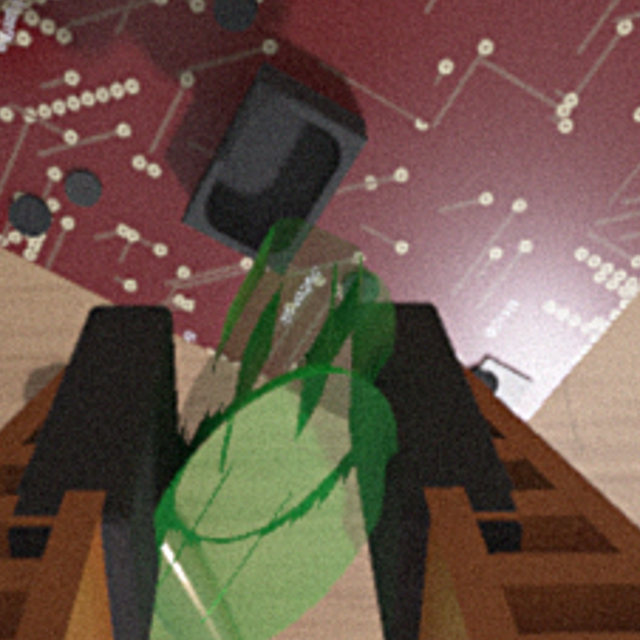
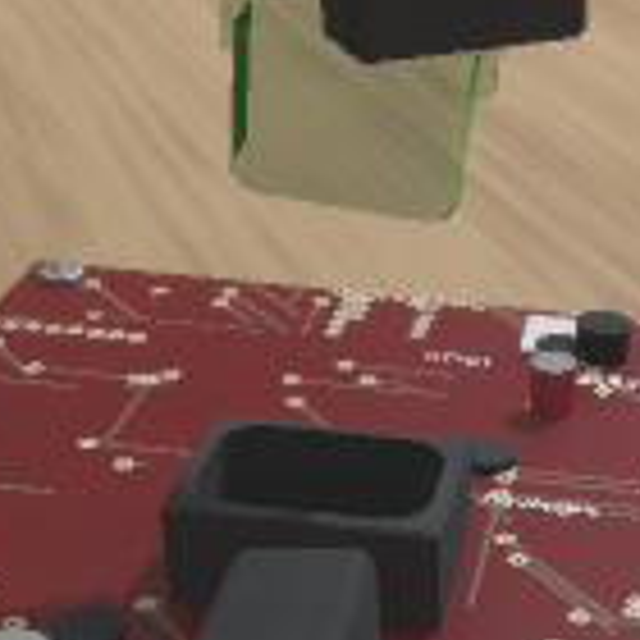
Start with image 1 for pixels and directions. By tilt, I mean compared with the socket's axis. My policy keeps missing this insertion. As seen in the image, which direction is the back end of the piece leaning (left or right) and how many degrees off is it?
Left, 2 degrees

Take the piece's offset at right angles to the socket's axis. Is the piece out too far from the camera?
Yes

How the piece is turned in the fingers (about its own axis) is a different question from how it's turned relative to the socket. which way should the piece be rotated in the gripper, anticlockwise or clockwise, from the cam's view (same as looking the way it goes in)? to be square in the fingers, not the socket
anticlockwise

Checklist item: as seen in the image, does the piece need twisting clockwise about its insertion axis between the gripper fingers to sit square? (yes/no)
No

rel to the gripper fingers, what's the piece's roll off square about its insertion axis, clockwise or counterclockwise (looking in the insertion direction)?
clockwise

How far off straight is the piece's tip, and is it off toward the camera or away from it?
6°, toward the camera

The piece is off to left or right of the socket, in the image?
Right

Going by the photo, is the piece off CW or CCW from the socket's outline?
It's off 4° CCW.
